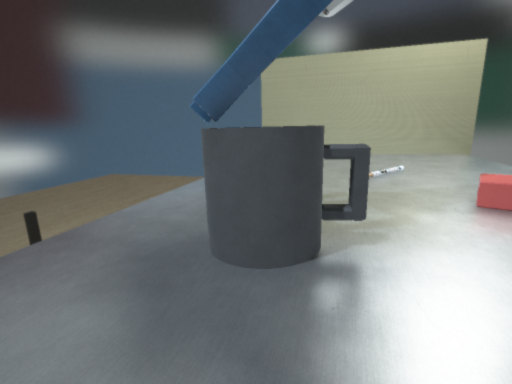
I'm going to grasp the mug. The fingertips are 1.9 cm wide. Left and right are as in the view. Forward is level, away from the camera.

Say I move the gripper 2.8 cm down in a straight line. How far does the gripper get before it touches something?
About 0.9 cm
